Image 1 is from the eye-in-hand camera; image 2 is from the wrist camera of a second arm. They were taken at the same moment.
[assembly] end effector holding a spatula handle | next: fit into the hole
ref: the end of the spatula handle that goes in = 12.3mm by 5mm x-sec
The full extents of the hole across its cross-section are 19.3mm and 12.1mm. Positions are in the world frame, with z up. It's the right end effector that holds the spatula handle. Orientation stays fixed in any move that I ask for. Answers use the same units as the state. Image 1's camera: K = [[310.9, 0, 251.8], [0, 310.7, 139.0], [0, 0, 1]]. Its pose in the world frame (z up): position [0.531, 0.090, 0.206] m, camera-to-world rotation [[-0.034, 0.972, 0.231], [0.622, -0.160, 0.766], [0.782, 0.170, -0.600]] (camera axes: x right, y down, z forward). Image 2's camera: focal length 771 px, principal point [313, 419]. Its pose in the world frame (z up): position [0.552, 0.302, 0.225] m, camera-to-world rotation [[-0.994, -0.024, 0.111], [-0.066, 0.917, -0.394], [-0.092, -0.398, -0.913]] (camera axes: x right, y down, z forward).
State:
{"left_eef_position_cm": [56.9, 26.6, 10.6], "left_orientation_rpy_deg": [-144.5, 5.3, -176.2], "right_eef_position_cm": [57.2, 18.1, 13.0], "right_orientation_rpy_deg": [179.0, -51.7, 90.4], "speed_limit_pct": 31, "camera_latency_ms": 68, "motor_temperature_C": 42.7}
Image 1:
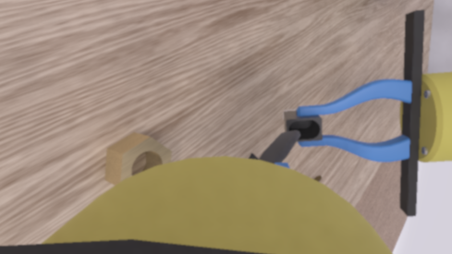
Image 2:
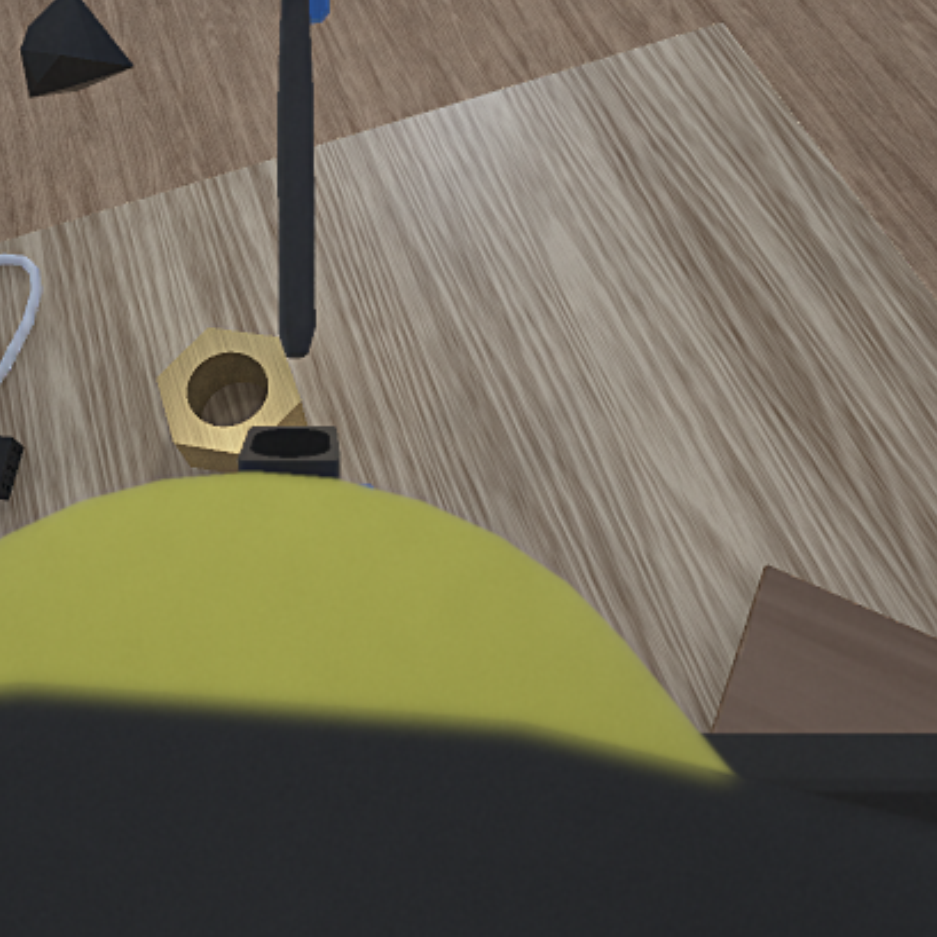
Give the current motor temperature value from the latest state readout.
42.7 C
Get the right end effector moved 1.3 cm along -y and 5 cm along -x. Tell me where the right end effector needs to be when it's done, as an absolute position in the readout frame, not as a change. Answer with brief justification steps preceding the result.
Now at [57.2, 18.1, 13.0]
Move by [-5.0, -1.3, 0.0]
x: 57.2 - 5.0 = 52.2
y: 18.1 - 1.3 = 16.8
z: 13.0 + 0.0 = 13.0
Answer: [52.2, 16.8, 13.0]
